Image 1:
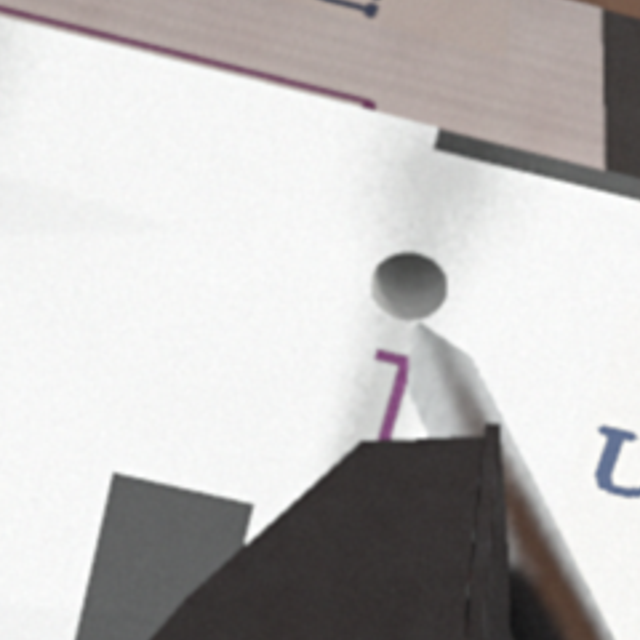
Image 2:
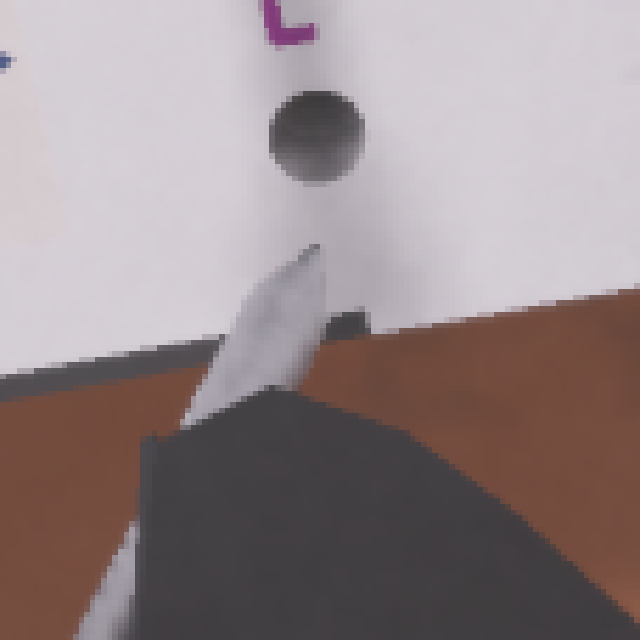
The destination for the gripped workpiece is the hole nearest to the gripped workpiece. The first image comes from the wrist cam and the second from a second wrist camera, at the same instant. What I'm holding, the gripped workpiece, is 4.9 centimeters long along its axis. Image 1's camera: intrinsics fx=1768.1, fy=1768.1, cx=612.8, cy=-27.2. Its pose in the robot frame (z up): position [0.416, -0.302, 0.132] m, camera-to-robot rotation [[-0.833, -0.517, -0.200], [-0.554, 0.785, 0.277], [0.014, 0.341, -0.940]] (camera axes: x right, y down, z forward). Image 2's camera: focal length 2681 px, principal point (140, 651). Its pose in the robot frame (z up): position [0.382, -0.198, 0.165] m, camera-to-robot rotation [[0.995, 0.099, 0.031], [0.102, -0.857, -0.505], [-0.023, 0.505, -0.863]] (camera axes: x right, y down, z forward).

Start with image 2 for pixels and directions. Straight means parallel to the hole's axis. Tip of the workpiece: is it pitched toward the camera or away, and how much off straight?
Toward, 7°

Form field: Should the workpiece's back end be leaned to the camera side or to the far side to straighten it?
The back end should be leaned 7° to the camera side.

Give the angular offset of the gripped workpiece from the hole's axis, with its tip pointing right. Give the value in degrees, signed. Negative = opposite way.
+17

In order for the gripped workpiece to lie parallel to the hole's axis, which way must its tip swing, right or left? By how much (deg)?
17° left

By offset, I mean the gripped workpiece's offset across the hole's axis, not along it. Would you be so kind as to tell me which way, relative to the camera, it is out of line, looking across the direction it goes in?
Away from the camera

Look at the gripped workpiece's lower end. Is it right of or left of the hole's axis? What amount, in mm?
0.6 mm left

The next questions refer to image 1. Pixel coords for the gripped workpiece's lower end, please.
(418, 326)

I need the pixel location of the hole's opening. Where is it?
(409, 286)

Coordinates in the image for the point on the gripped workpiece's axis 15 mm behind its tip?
(482, 463)

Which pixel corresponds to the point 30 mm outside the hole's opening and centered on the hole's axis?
(352, 590)

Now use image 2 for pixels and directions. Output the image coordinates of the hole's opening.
(317, 137)

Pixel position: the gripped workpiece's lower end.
(316, 249)

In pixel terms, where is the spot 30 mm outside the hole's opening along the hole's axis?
(340, 375)

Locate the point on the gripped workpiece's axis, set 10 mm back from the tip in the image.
(266, 355)

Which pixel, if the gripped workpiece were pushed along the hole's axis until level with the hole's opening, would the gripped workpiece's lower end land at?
(311, 186)

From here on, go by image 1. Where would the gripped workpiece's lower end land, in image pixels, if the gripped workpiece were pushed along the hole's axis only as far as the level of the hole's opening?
(430, 255)

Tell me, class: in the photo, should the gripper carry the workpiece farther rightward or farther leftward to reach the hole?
It should carry it farther leftward.

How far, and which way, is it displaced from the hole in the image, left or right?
1.0 mm right
